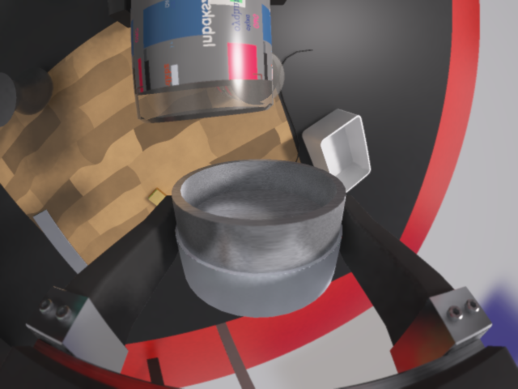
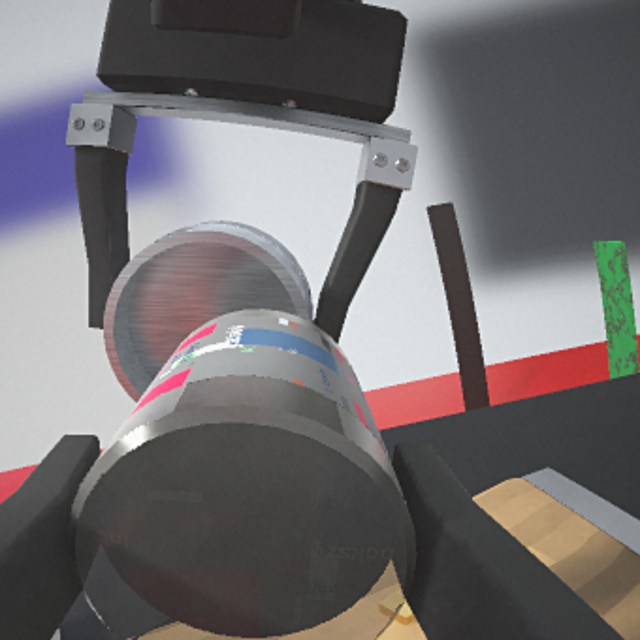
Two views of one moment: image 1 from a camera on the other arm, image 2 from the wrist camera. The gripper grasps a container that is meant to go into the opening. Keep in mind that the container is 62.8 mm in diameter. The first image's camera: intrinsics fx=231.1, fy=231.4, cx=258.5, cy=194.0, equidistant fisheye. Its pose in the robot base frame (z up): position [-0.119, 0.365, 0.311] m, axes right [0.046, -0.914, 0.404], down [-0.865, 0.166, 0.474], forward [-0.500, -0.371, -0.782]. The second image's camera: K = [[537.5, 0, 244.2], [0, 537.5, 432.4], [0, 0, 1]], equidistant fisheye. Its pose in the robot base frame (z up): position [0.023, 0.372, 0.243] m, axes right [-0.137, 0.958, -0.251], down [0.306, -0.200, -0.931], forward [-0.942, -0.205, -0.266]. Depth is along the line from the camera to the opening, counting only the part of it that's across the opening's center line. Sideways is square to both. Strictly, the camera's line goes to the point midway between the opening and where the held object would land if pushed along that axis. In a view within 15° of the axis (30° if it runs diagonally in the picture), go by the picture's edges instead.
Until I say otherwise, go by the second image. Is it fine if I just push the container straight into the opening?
No. Swing the container's rear end 2° away from the viewer, pivoting on its leading end. Shift the container 26.4 mm to the left and 4.6 mm toward the viewer. Then slide it straight in.
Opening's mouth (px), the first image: (258, 181)
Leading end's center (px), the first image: (205, 112)
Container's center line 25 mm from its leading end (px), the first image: (201, 59)
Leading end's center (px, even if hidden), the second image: (259, 407)
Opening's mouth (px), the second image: (203, 336)
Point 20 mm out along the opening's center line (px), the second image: (192, 352)
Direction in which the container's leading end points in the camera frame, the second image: [0.07, -0.40, 0.91]
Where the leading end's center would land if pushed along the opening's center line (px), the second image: (266, 376)
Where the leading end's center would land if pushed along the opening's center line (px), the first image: (209, 174)
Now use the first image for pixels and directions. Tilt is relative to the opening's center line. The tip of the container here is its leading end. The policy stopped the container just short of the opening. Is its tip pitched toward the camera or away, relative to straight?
Its tip is pitched away from the camera.
